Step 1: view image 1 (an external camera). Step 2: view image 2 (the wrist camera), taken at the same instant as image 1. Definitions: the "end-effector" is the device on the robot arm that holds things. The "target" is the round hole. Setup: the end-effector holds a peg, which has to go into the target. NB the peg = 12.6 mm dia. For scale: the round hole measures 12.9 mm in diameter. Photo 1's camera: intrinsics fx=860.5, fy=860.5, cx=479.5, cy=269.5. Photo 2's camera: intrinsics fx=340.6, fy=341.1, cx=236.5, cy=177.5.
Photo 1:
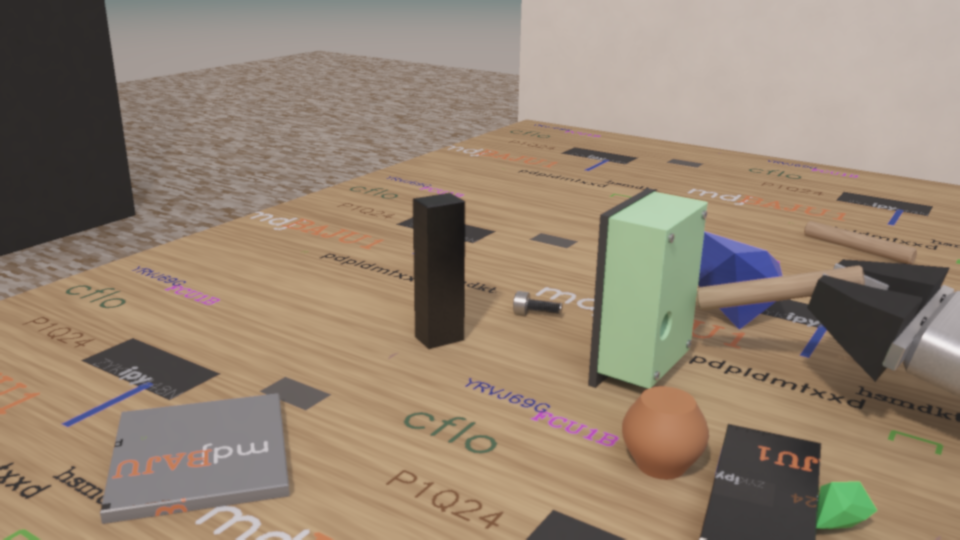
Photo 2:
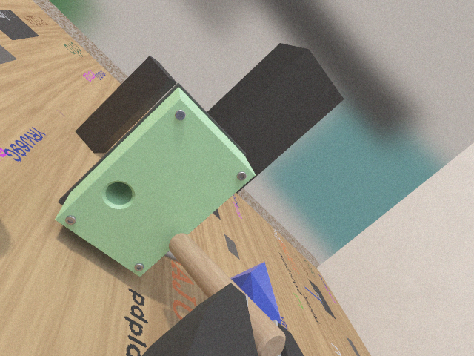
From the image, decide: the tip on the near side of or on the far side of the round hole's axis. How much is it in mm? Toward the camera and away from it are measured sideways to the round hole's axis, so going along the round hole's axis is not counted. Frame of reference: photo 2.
25.1 mm to the far side
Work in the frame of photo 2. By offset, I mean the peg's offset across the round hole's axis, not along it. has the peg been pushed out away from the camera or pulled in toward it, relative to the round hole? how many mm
pushed out away from the camera, 25.1 mm
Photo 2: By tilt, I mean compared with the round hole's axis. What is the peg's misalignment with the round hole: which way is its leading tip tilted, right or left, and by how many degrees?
Left, 20 degrees
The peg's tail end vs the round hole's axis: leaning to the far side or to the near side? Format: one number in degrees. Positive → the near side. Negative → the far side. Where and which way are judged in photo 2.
9
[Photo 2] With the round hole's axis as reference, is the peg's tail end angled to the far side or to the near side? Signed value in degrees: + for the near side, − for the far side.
9
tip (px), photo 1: [699, 299]
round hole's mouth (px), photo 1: [666, 325]
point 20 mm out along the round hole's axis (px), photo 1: [703, 335]
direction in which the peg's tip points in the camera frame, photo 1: [-0.87, 0.15, 0.46]
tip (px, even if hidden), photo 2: [179, 242]
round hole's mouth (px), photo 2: [118, 195]
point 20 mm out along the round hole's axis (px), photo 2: [112, 215]
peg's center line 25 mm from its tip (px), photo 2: [198, 265]
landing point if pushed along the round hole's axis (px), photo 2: [178, 240]
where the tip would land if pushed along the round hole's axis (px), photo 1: [695, 298]
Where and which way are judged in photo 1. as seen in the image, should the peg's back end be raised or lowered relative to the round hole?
it should be lowered.
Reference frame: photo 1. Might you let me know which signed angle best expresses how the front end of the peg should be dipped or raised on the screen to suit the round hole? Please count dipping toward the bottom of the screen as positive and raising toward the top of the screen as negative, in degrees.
-22°
